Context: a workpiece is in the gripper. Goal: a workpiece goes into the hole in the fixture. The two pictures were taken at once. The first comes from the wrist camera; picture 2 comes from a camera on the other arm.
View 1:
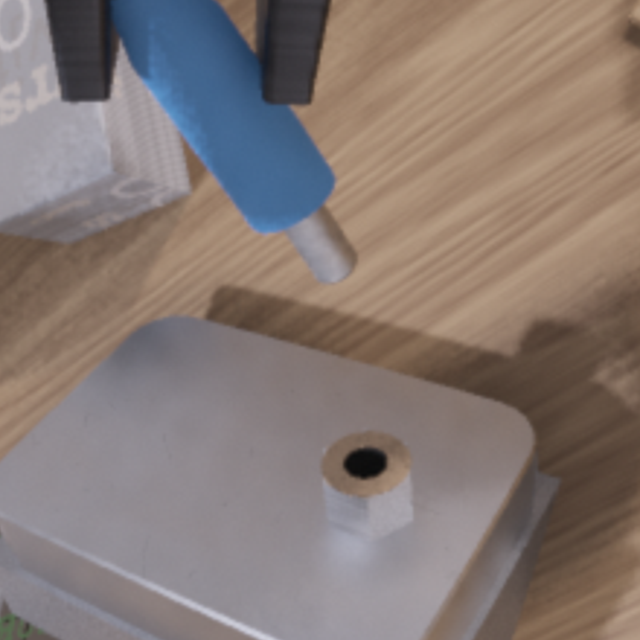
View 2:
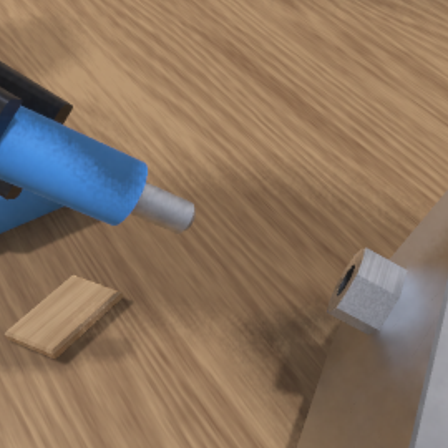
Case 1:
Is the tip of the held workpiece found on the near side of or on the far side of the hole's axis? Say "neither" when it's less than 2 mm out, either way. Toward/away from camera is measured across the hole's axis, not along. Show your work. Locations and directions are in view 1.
View 1: leading end at [340, 271], hole at [366, 463]
View 2: leading end at [188, 220], hole at [346, 280]
Let g be the gap along the axis, d the offset away from view 1's camera, and s the offset to the right in view 1
s ≈ -0.2 mm
In view 1 it looks 21.8 mm out along the axis: 0.71 g + 0.71 d = 21.8
In view 2 it looks 3.5 mm across the axis (down is positive): 0.98 d - 0.2 s = 3.5
Solving: g = 27.2 mm, d = 3.5 mm
=> Far side

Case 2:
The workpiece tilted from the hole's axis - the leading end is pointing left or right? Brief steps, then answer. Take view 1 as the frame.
Leading end at [340, 271]
30 mm back along its center line: [194, 61]
If it were straight, that would be at [301, 23]
The difference has a component of 111.9 px left
At about 10.13 px/mm, that's 111.9 / 10.13 = 11.0 mm
Its back end leans asin(11.0 / 30) = 22° that way, so its leading end points right
=> Right
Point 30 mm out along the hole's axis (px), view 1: [341, 269]
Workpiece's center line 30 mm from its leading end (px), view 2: [11, 142]
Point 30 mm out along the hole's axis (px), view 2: [185, 193]
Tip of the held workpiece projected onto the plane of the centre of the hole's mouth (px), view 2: [335, 298]
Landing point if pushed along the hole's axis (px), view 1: [362, 444]
